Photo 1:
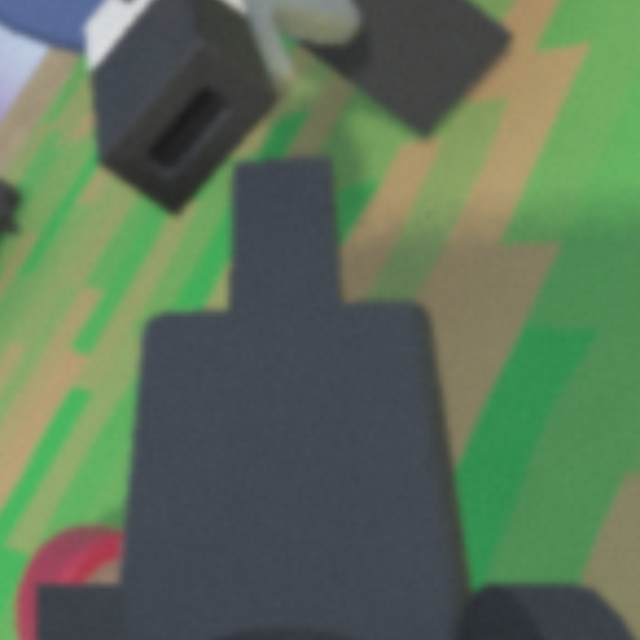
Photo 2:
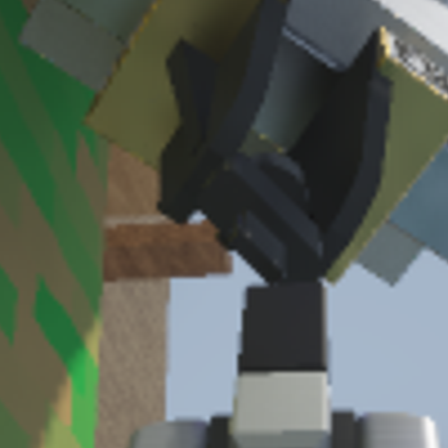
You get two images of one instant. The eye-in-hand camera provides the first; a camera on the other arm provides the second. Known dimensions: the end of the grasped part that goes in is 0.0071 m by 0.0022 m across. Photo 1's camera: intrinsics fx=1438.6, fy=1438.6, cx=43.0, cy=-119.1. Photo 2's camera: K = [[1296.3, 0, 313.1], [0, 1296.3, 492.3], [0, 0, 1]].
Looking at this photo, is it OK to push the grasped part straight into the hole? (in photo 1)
No. Swing the grasped part's tail end 11° to the right and 9° nearer to the camera, pivoting on its leading end. Turn it 42° anticlockwise, as seen from its tail end. Shift the grasped part 6.0 mm to the left. Then slide it straight in.

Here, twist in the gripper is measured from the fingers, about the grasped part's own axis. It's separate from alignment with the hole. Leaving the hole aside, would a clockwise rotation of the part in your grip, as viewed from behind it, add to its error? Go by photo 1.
No

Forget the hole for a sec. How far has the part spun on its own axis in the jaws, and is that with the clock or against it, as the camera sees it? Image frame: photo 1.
11 degrees against the clock

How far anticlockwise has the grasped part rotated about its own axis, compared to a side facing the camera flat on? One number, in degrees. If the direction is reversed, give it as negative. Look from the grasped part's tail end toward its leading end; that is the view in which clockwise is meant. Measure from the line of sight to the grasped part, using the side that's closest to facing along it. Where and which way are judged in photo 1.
6
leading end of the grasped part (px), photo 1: x=282, y=169
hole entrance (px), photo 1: x=187, y=132
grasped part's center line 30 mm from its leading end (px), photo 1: x=292, y=525
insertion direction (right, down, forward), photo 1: [0.00, -0.26, 0.96]
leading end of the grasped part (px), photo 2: x=256, y=259
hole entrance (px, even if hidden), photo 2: x=288, y=339
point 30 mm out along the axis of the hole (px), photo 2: x=292, y=228
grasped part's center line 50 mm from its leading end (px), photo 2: x=266, y=199
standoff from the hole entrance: 10.0 mm
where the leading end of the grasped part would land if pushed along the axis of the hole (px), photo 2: x=252, y=298
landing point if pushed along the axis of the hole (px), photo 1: x=262, y=111

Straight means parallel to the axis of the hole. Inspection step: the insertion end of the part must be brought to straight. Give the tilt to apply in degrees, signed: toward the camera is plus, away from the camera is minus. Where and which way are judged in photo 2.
-14°

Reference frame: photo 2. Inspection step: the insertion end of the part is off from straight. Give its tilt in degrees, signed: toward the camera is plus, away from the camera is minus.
14°
